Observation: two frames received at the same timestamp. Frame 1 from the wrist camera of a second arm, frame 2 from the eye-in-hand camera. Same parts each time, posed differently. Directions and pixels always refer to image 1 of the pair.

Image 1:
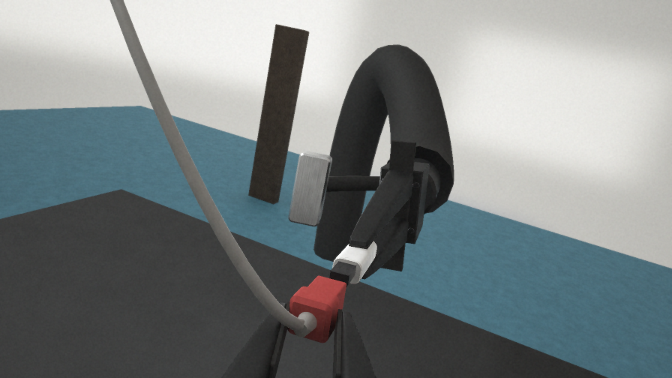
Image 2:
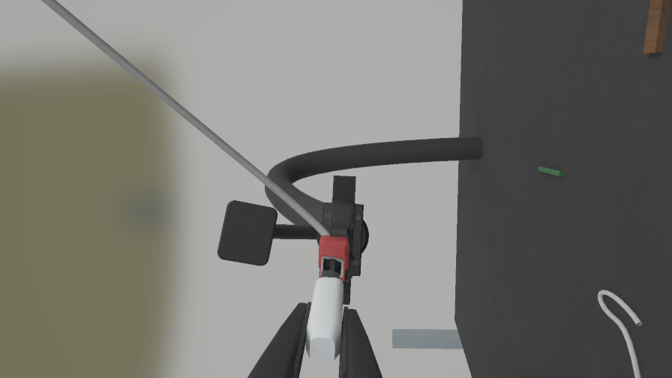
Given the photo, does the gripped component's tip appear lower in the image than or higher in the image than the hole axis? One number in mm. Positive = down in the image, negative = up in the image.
0
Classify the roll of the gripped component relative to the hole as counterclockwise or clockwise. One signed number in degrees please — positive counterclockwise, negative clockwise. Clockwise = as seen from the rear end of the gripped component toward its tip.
0
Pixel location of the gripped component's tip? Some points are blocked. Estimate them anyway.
[338, 281]
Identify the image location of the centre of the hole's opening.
[329, 292]

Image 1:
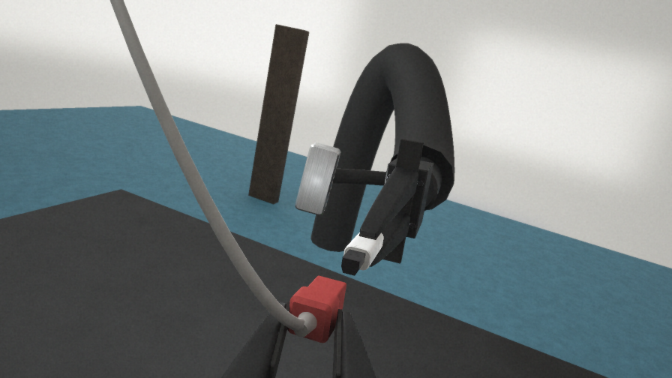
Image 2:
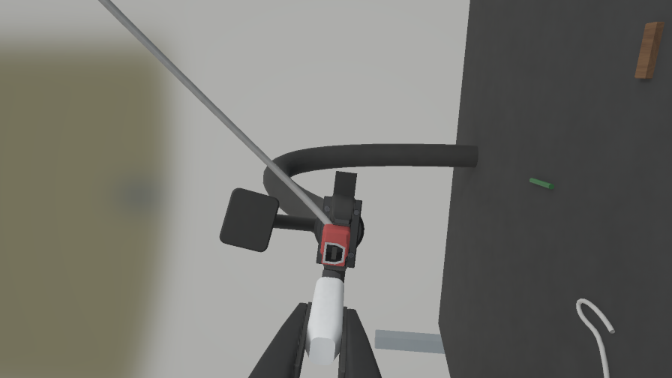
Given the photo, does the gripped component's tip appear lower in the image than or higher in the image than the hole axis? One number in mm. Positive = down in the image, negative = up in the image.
0
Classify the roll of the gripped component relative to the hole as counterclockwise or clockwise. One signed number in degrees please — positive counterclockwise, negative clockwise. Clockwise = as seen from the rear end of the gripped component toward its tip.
0
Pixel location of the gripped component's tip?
[349, 266]
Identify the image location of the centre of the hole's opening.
[329, 292]

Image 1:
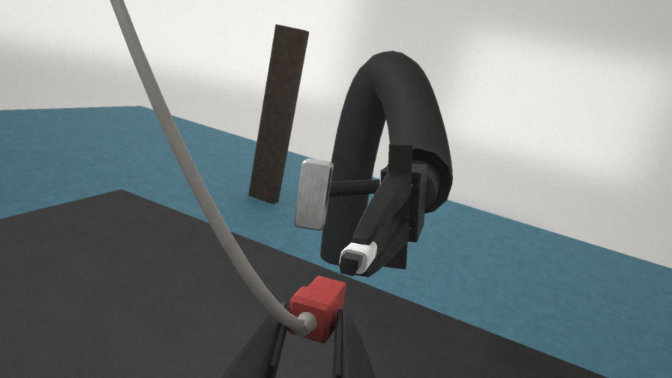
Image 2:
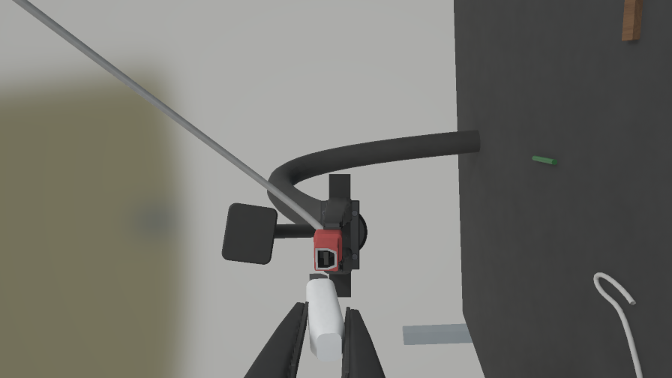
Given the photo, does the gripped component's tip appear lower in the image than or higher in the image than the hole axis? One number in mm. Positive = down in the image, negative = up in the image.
-1
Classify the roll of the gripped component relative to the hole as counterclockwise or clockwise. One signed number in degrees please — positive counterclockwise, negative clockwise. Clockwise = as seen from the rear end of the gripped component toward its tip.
0
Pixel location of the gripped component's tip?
[348, 266]
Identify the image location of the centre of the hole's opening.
[329, 292]
